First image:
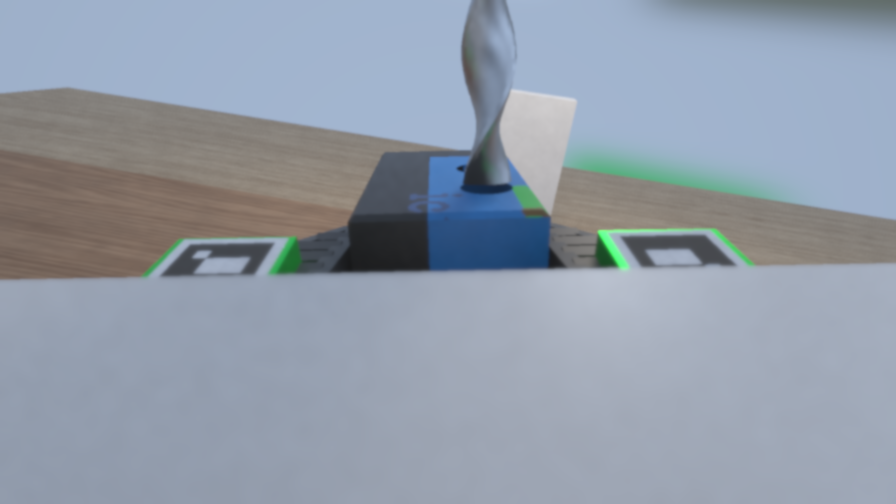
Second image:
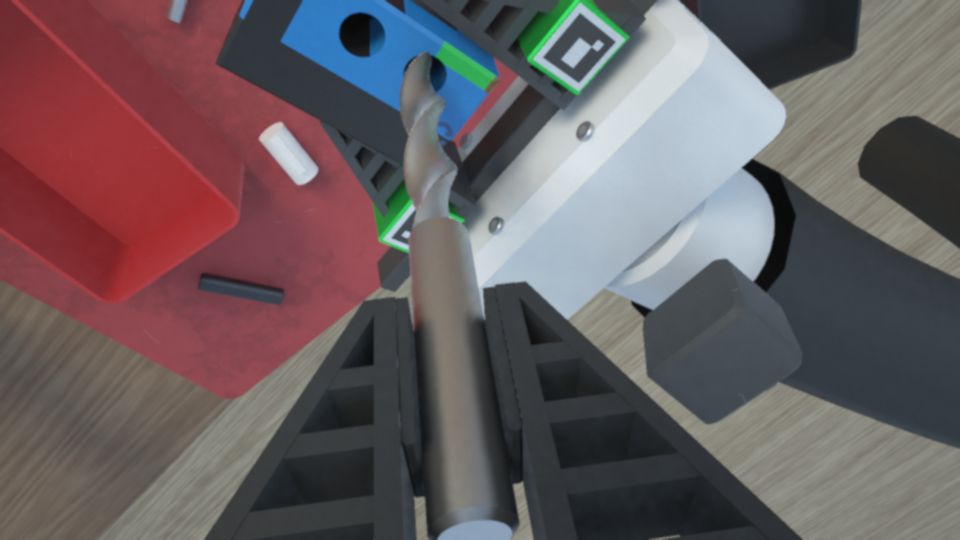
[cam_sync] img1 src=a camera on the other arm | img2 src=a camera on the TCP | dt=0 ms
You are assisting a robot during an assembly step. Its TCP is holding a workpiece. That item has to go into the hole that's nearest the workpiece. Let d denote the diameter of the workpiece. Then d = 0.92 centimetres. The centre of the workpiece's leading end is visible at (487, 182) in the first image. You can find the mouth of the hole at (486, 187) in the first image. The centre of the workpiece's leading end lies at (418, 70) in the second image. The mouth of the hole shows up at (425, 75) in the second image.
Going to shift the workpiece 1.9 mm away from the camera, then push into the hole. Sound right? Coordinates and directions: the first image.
Not yet. That move goes the wrong way. Move the workpiece 1.9 mm towards the camera. Then guide it straight in.
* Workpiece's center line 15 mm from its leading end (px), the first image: (488, 94)
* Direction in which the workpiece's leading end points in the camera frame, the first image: [0.02, 0.92, 0.38]
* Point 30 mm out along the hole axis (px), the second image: (435, 149)
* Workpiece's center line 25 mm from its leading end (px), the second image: (426, 130)
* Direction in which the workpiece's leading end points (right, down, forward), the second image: [-0.12, -0.67, 0.73]
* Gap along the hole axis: 0.5 mm
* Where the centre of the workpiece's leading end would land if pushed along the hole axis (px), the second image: (418, 69)
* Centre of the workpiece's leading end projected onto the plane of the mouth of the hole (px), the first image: (487, 184)
